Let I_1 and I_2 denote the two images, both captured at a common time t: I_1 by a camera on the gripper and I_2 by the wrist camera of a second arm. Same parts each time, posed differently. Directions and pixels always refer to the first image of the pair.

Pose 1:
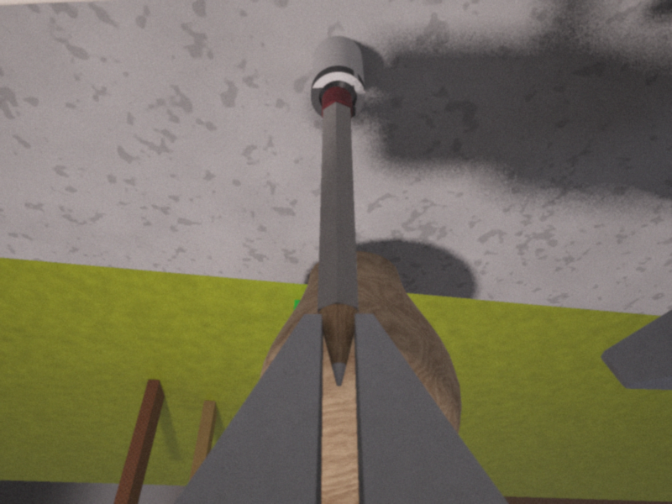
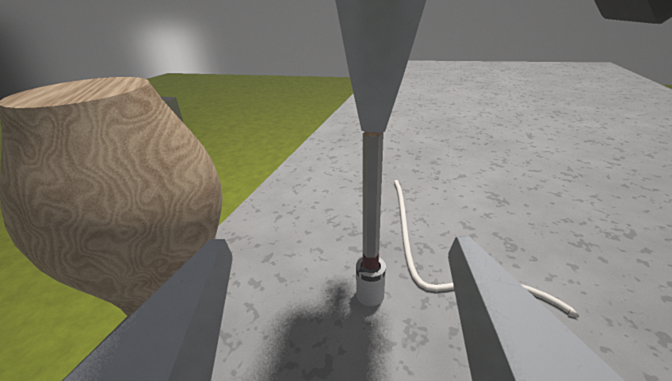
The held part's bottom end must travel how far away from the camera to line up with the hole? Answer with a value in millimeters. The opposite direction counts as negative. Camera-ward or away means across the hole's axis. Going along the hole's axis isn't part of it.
-0.1
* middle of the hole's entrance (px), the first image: [337, 98]

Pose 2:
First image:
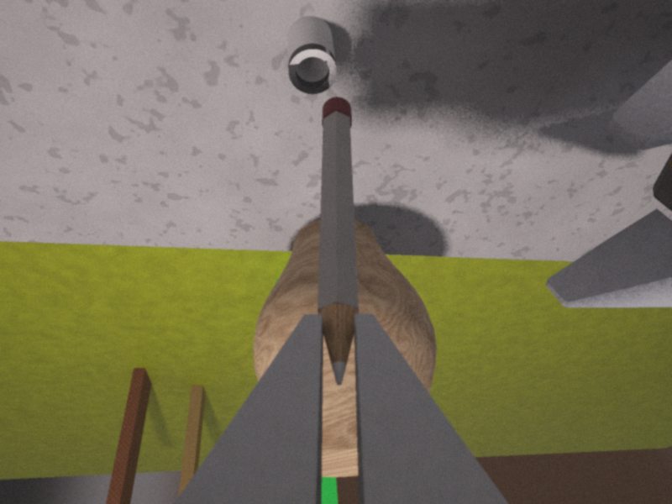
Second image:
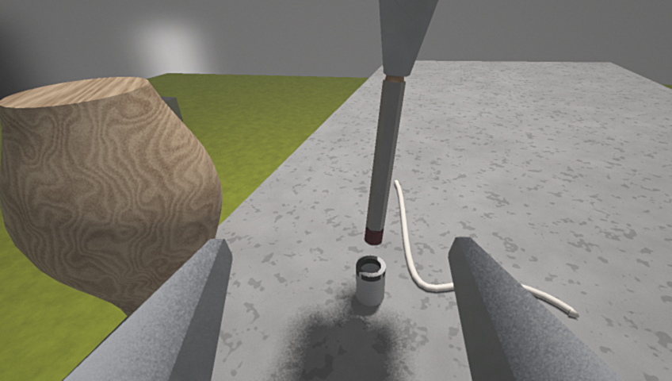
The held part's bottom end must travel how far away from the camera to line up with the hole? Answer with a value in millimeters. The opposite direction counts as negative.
0.7
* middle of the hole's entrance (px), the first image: [312, 72]

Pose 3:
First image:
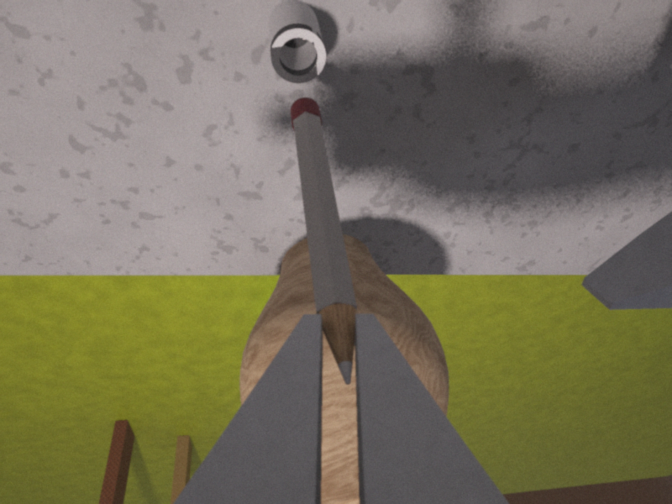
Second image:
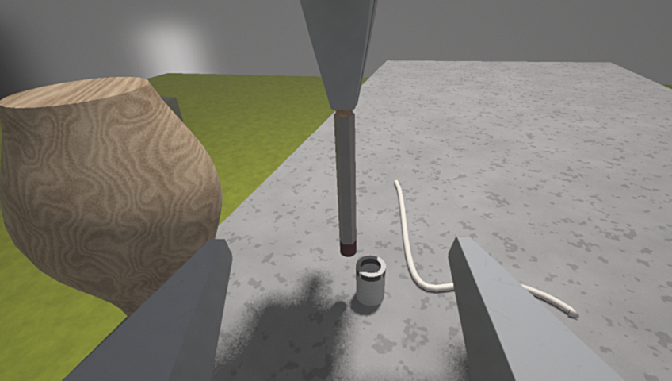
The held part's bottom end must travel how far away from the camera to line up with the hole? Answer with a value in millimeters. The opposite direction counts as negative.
-14.0
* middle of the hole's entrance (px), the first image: [298, 57]

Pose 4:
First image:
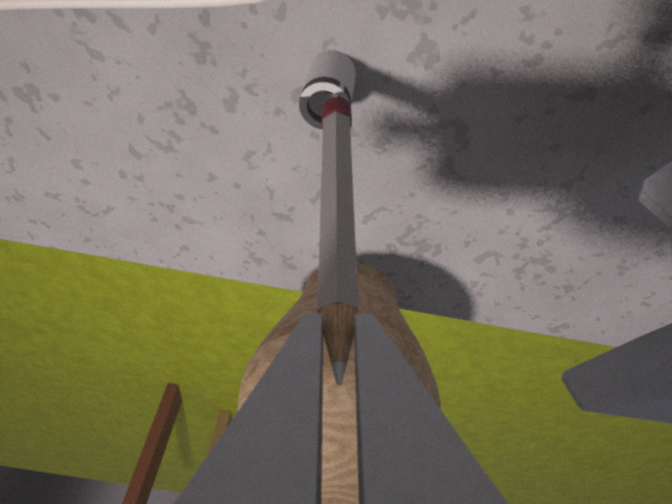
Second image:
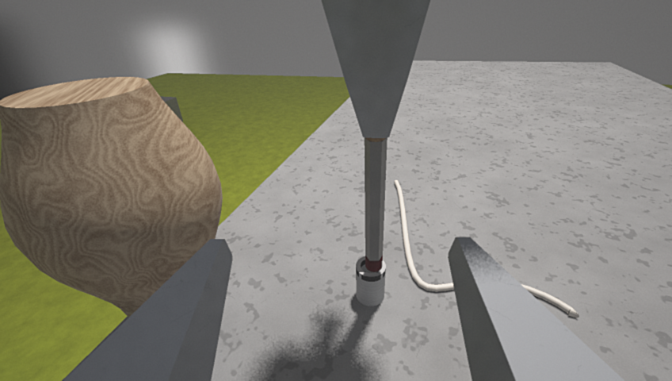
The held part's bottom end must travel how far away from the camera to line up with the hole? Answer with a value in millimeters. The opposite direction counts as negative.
3.0
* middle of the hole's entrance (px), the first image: [324, 107]

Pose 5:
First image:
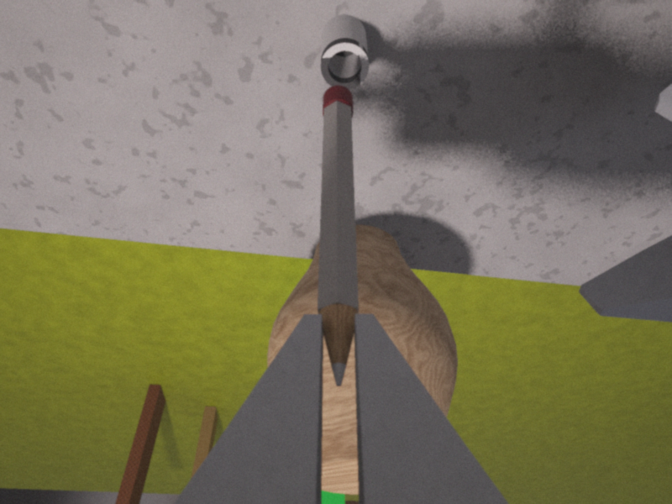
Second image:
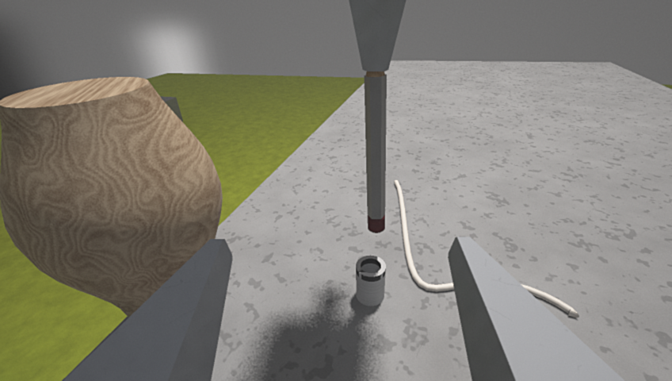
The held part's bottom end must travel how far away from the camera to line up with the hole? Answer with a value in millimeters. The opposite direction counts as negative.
2.8
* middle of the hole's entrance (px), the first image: [344, 67]

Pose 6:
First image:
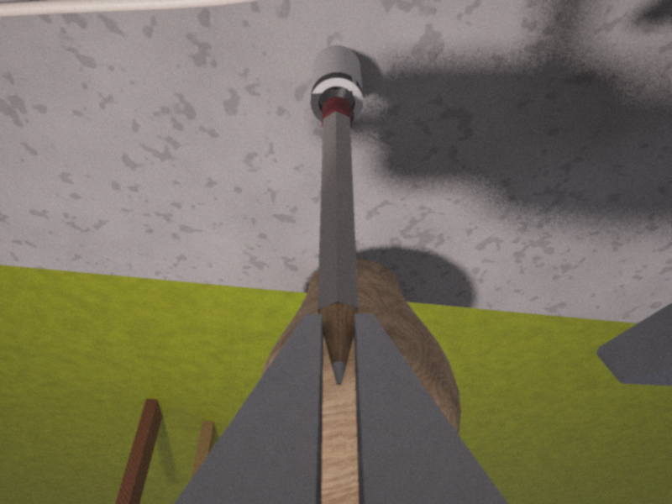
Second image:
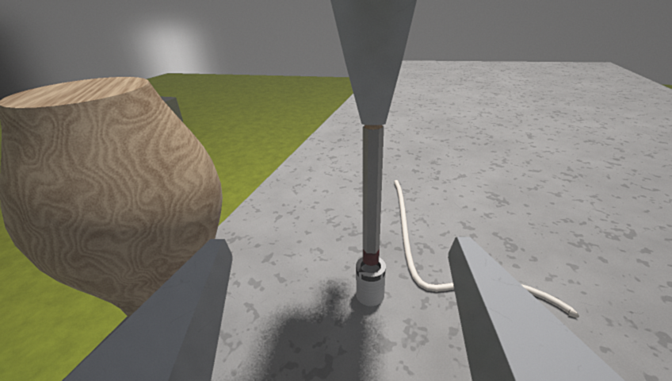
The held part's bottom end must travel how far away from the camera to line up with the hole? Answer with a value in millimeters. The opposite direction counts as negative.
0.0
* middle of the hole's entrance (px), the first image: [336, 103]
